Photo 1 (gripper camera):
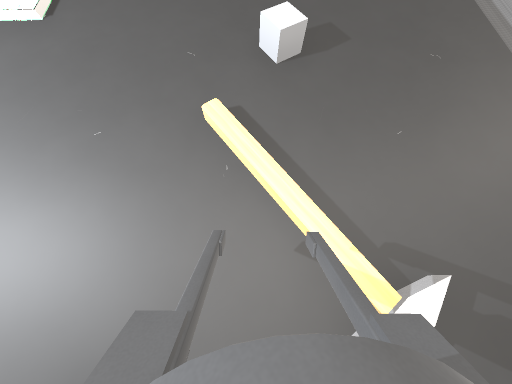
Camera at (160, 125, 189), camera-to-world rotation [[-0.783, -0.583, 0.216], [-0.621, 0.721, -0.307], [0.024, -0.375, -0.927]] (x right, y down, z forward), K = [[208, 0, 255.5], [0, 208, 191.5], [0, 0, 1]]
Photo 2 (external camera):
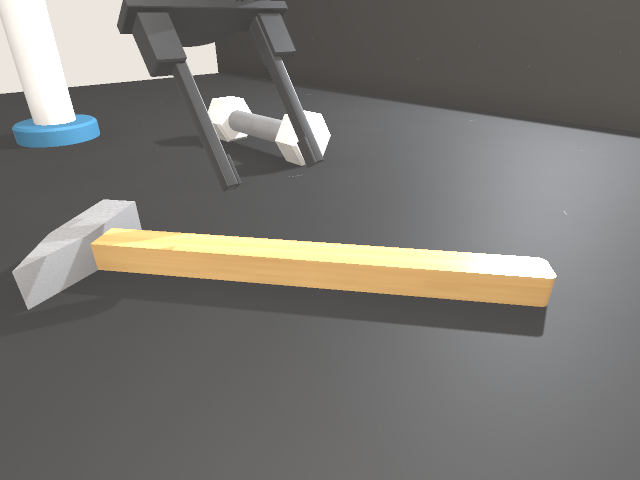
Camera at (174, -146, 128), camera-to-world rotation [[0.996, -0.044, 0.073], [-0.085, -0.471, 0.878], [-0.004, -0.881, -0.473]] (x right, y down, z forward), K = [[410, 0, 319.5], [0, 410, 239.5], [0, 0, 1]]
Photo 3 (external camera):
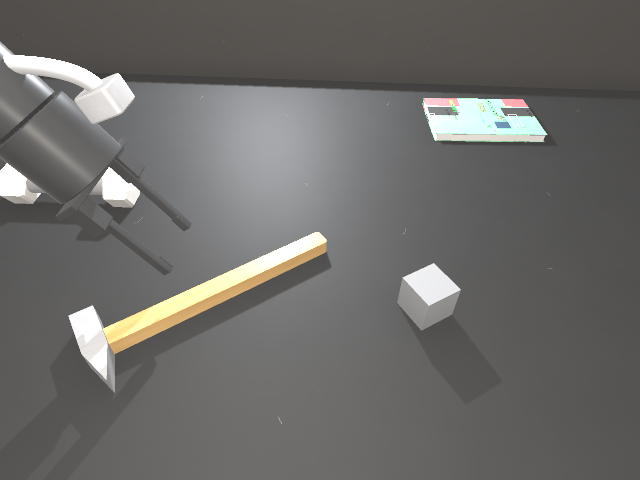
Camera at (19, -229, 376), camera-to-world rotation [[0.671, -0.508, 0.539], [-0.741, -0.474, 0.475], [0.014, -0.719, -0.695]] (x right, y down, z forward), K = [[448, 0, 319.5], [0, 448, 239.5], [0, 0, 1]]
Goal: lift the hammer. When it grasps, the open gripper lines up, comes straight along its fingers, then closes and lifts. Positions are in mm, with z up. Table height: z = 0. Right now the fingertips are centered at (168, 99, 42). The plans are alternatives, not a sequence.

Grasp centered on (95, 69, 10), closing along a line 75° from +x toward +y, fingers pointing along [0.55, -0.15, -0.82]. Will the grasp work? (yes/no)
yes

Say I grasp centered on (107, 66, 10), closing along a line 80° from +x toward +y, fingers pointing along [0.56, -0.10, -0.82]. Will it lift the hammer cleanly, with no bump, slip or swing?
Yes.

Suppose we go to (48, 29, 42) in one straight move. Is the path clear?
Yes.

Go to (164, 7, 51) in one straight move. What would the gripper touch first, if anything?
Nothing
